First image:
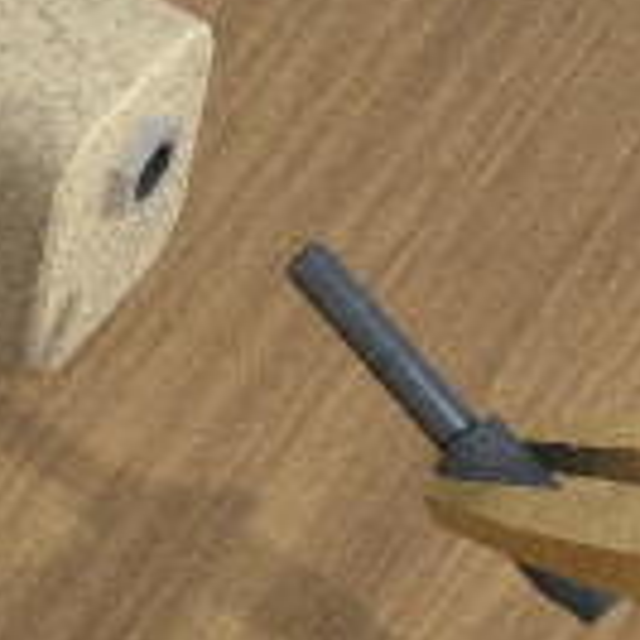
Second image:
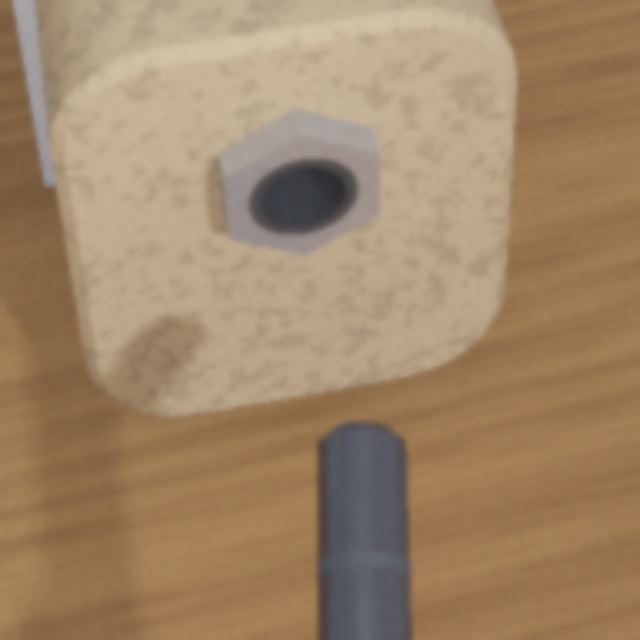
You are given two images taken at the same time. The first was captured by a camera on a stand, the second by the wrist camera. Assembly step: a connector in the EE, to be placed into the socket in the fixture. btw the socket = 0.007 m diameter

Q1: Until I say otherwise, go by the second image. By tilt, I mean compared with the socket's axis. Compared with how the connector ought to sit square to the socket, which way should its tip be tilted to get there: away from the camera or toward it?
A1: Away from the camera

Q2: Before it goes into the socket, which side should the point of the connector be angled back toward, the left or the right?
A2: It should be angled back toward the left.
